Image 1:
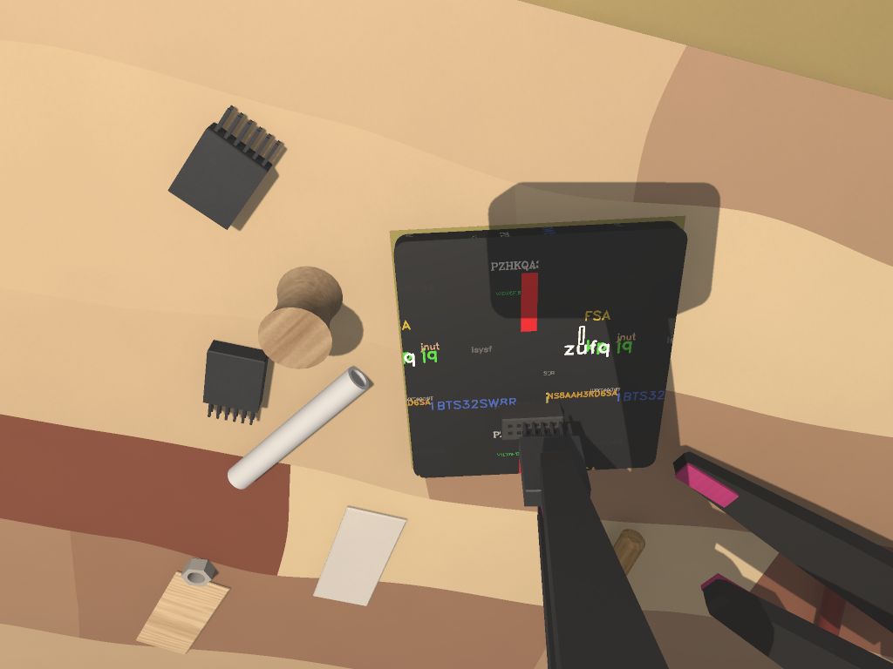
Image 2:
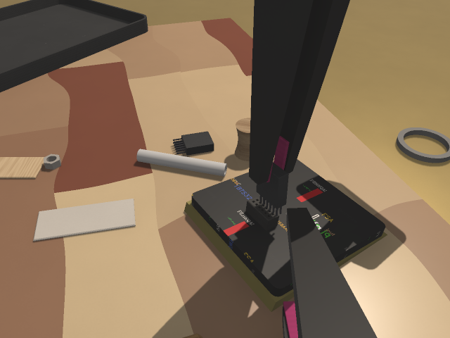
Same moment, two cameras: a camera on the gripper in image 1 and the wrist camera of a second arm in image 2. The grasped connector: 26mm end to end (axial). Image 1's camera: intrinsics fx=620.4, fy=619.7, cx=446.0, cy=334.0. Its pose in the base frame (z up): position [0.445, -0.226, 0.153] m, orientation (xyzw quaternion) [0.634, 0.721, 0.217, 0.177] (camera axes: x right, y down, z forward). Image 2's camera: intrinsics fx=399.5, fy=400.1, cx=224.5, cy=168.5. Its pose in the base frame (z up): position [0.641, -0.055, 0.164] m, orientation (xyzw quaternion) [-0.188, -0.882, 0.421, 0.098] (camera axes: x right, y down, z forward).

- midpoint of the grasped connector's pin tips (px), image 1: [546, 428]
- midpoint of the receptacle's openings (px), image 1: [532, 429]
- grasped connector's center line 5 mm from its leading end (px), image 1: [548, 440]
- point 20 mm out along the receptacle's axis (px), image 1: [543, 475]
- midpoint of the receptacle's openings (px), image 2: [263, 207]
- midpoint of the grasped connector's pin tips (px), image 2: [270, 207]
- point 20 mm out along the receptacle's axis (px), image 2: [268, 177]
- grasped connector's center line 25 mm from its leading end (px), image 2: [272, 169]
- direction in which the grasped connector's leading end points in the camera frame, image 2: [0.03, 0.80, 0.60]
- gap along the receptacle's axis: 2 mm
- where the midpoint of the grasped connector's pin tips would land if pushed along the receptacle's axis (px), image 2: [269, 210]
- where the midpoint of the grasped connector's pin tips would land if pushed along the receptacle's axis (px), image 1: [544, 423]
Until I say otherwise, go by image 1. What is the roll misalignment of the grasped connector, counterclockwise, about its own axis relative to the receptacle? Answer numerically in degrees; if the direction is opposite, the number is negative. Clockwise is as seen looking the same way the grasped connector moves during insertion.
-0.6
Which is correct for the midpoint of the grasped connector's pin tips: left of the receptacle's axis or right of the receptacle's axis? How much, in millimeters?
right, 4 mm
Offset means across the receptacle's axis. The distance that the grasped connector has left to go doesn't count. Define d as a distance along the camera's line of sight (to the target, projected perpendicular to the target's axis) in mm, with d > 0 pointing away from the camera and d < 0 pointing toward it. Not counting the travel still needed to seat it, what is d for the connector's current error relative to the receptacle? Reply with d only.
-1
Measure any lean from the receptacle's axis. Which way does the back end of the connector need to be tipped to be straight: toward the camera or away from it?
The back end needs to be tipped toward the camera.
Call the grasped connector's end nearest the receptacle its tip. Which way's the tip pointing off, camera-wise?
Toward the camera.
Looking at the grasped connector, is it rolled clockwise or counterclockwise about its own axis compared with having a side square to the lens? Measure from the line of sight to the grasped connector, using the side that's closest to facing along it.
clockwise
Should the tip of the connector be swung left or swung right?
It should be swung left.
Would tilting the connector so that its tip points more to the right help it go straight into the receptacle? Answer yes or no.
no
